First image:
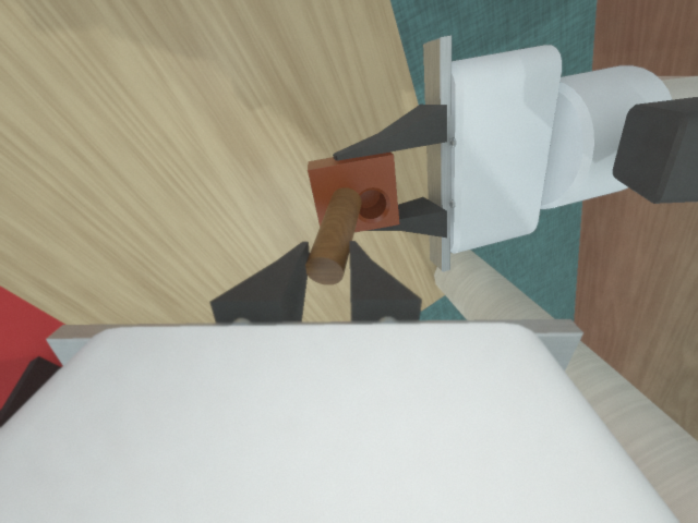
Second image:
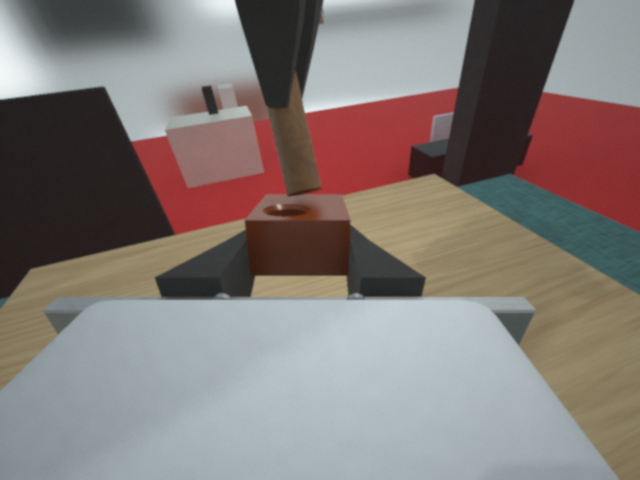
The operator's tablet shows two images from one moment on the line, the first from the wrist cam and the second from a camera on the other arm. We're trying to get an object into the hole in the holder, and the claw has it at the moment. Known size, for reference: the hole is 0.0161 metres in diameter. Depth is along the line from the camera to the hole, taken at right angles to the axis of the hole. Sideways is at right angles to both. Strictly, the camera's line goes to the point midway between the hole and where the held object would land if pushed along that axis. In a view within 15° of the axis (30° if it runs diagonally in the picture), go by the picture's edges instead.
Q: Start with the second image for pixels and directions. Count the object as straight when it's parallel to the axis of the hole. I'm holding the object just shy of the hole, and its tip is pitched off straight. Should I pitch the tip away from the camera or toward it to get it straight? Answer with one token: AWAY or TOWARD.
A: AWAY

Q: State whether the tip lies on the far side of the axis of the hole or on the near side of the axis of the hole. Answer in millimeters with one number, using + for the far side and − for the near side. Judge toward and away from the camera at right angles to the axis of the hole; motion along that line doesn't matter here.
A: +12.6

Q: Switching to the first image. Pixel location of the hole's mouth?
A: [372, 205]

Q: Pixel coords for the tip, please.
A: [346, 201]

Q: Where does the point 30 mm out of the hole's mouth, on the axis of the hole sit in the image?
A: [383, 227]

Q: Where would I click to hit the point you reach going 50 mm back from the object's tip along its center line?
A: [324, 271]

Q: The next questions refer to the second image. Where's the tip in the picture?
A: [304, 192]

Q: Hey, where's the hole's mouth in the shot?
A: [286, 209]

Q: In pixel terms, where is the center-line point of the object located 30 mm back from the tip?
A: [288, 123]

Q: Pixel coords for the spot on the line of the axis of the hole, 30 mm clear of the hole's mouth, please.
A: [283, 128]

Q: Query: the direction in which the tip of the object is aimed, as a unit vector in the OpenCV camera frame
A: [0.22, 0.97, 0.06]

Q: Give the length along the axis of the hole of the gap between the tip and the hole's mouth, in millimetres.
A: 4.4 mm

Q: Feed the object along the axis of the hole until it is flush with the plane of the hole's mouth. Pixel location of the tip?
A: [304, 201]

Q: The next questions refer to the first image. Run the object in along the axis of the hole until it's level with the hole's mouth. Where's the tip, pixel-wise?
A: [345, 198]
